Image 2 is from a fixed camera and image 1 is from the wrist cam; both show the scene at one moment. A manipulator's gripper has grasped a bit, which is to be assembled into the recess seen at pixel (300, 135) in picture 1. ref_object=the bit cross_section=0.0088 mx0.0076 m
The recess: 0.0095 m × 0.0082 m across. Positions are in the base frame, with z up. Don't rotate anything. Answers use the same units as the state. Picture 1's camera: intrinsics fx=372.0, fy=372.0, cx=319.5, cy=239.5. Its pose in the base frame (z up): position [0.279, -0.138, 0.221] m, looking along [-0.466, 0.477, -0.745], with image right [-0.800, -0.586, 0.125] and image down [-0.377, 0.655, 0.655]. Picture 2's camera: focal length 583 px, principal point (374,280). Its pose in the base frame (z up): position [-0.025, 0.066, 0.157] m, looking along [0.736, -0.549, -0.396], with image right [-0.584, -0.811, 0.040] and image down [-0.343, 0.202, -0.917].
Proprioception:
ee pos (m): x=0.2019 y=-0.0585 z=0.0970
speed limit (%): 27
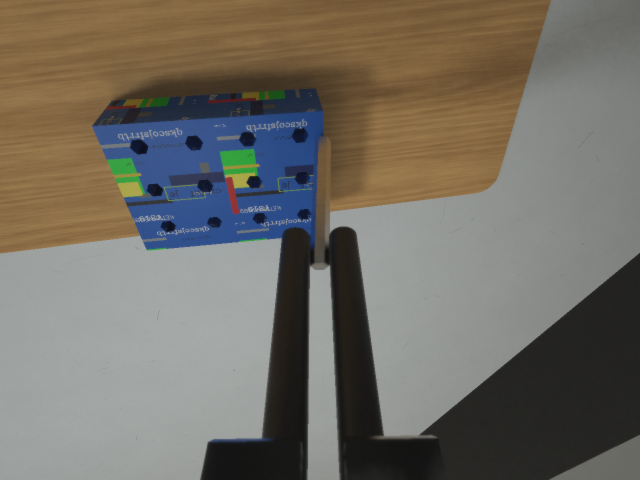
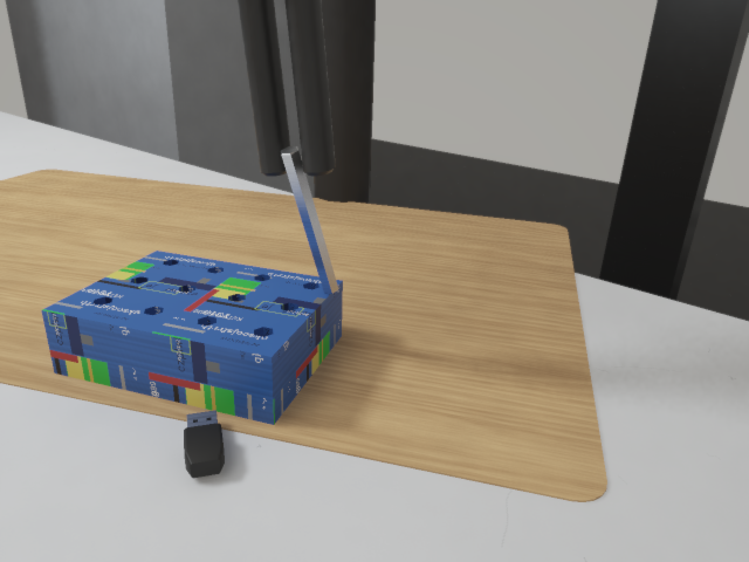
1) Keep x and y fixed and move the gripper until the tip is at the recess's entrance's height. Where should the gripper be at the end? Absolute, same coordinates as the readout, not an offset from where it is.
x=0.2019 y=-0.0585 z=0.0956
